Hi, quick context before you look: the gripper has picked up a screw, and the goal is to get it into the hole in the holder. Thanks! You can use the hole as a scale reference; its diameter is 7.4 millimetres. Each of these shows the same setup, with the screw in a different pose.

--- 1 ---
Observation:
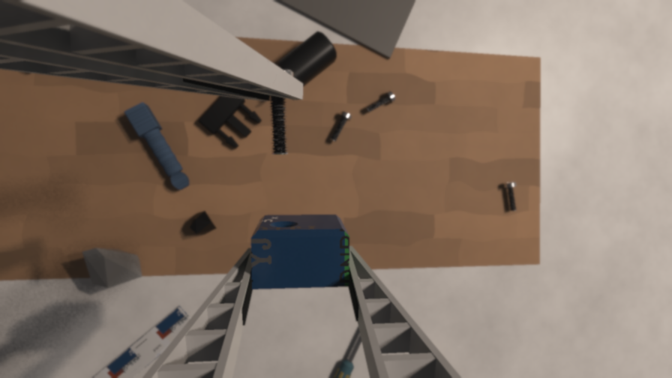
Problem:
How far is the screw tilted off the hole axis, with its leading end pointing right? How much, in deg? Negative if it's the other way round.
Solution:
+2
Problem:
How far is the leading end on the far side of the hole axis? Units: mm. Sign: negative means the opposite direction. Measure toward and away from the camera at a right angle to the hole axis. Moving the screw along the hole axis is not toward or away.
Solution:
+3.2
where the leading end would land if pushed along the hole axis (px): x=280, y=222
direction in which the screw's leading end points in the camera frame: [0.02, 0.99, 0.15]

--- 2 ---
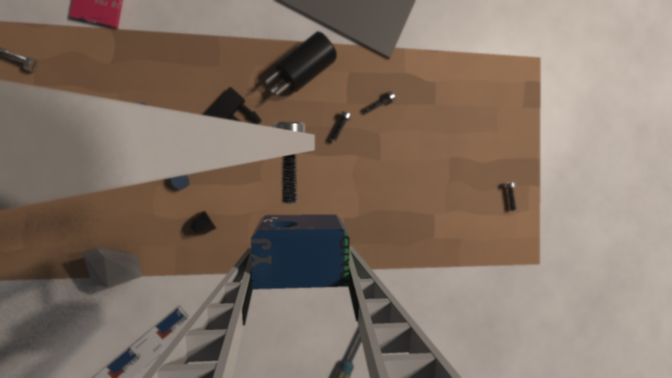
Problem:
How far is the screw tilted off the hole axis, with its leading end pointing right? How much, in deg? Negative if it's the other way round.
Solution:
0
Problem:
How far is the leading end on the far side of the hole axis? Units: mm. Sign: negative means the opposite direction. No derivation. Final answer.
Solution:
+3.2
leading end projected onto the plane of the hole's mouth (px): x=289, y=222
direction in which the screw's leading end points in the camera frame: [-0.01, 0.99, 0.12]

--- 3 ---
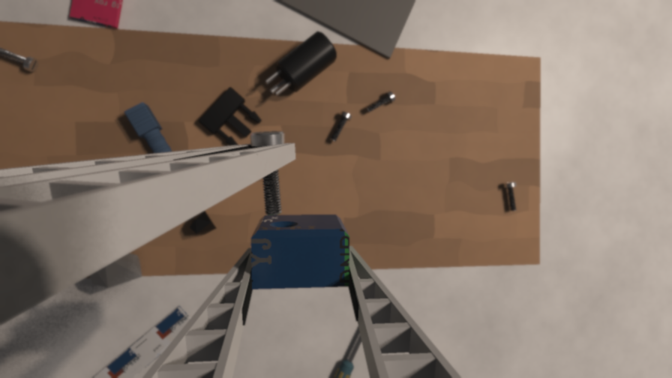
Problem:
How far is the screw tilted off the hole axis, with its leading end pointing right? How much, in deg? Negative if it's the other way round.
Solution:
+3
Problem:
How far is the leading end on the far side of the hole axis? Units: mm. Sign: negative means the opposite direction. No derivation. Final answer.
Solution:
+0.8
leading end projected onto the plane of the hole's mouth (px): x=273, y=223
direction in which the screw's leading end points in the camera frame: [0.04, 0.98, 0.21]

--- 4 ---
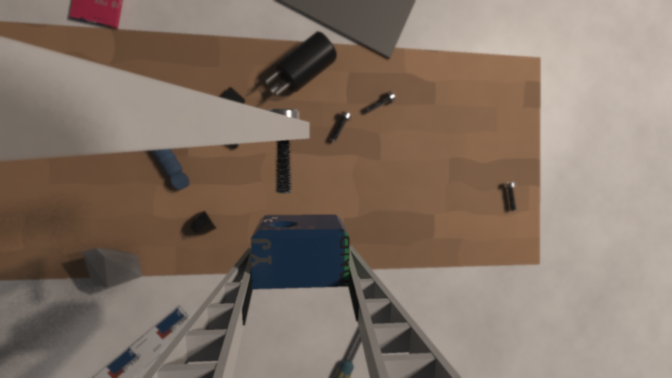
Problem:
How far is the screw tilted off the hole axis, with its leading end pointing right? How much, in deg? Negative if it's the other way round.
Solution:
0
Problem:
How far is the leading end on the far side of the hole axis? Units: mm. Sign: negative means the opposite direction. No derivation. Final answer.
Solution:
0.0
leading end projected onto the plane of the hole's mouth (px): x=284, y=224
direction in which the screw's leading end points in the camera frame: [-0.01, 0.99, 0.12]

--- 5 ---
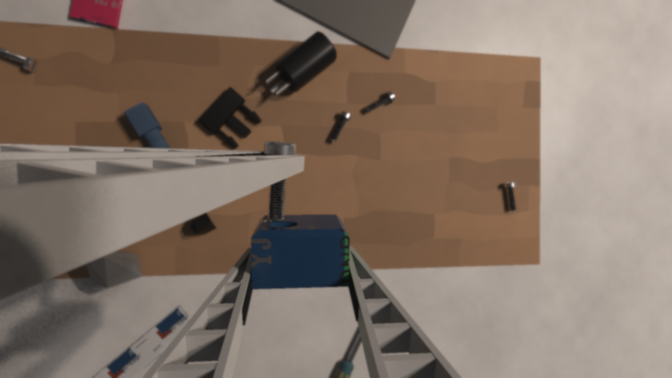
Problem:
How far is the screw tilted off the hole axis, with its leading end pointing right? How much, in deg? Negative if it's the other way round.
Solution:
-4
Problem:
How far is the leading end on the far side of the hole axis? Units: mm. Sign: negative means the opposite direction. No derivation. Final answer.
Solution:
+7.6
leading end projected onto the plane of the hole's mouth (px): x=275, y=219
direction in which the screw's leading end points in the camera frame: [-0.08, 0.98, 0.16]

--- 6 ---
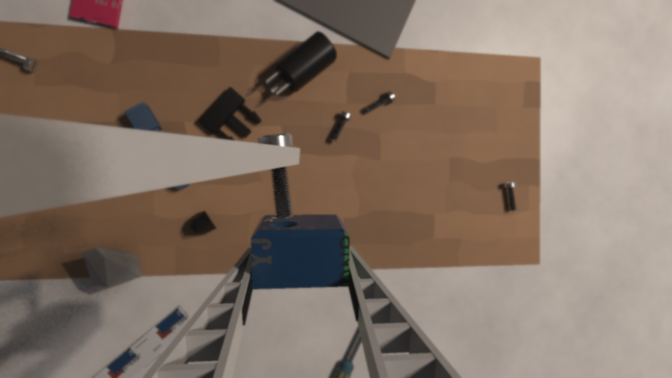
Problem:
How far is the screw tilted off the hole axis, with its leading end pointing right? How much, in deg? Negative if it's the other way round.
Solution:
+6
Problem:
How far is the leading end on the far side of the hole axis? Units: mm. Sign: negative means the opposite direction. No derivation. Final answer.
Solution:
-2.7
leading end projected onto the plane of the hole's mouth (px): x=284, y=225
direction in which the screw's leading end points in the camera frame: [0.10, 0.99, 0.13]

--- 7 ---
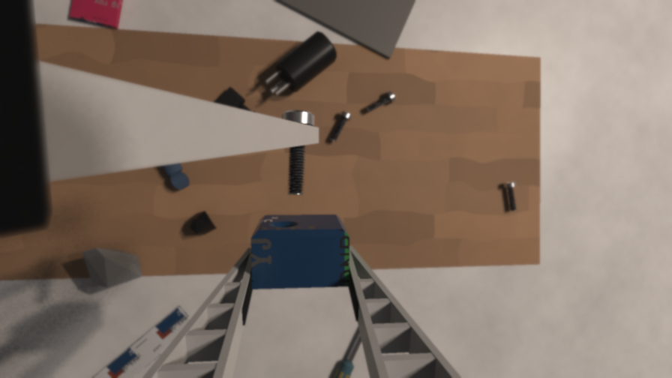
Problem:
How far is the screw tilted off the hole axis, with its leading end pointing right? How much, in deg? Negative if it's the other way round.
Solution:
-3
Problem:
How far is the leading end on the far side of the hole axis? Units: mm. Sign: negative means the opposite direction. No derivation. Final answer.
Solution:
-1.5
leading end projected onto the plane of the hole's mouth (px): x=295, y=224
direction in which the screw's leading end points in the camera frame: [-0.04, 1.00, -0.05]

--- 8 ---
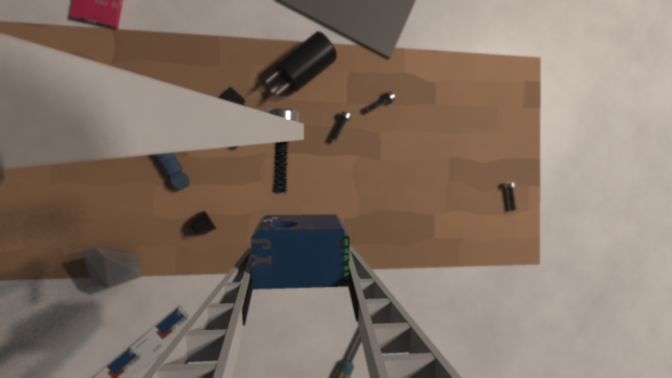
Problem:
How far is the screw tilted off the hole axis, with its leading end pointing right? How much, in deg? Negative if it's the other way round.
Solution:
-2
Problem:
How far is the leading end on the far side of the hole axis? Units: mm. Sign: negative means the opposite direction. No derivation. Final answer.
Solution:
-0.6
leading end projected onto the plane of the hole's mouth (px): x=280, y=224
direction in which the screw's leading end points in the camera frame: [-0.04, 1.00, 0.08]
